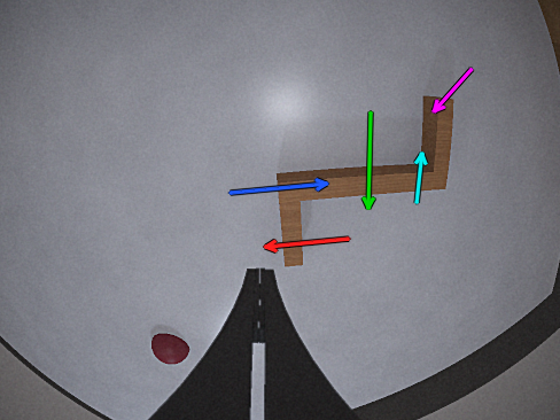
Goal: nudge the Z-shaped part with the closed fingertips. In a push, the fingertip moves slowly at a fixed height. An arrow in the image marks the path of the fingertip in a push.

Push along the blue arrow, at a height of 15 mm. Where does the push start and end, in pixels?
From (230, 192) to (326, 183)

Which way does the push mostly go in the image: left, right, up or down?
right

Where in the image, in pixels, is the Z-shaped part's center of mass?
(366, 180)

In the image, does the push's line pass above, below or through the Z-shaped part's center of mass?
Through it

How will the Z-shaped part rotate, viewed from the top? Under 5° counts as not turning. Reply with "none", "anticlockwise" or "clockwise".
none
